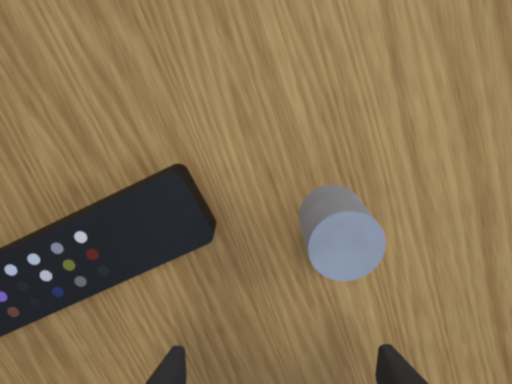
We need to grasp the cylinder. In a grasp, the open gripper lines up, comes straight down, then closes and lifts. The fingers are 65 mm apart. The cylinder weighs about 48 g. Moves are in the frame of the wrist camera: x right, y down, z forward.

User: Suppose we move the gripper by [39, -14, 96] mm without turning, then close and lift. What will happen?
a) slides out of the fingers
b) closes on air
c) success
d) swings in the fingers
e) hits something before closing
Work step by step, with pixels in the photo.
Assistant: Open fingertips: [281, 268] and [393, 267]
Their height above the table: 22 mm
Way in: clear.
The fingers overlap it by 22 mm from their tips.
They meet a corner or a slope.
That's too steep for friction to hold.
Answer: a
